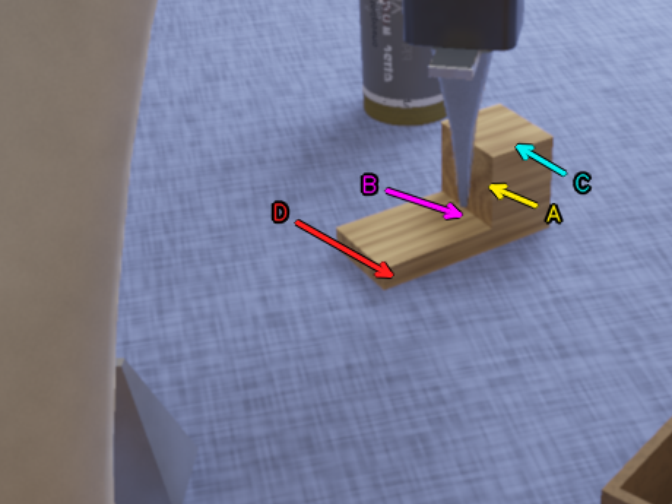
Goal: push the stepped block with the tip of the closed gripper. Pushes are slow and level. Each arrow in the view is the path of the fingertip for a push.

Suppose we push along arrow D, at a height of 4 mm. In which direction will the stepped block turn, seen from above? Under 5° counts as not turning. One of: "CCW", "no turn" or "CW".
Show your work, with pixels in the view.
The push goes from (297, 222) to (390, 275).
In the view, it goes mostly right.
The center of mass is at (472, 192). Projected to the push's height, it's at (472, 221).
The push's line passes below the center of mass.
Pushing right, below the center of mass, turns it counterclockwise.
Answer: CCW
